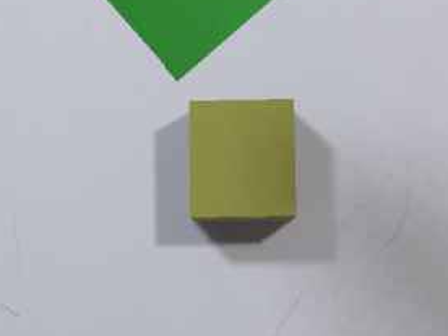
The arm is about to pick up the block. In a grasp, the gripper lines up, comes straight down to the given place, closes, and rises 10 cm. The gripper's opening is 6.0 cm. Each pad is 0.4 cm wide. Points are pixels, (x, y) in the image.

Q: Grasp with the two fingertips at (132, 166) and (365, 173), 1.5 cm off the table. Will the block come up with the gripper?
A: Yes.
